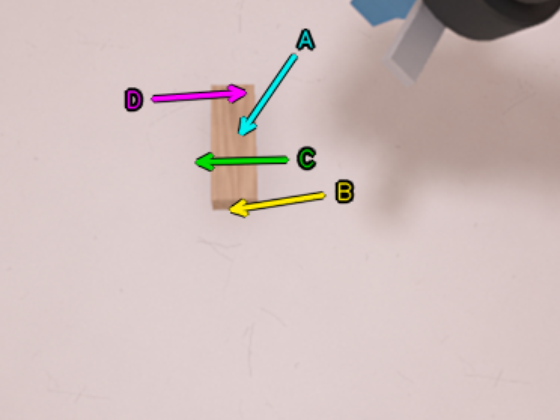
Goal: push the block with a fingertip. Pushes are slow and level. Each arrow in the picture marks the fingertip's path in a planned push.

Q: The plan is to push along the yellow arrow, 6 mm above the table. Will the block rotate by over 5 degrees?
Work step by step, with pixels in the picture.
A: The push goes from (322, 195) to (232, 209).
In the picture, it goes mostly left.
The center of mass is at (234, 146).
The push's line passes below the center of mass.
Pushing left, below the center of mass, turns it clockwise.
Answer: Yes
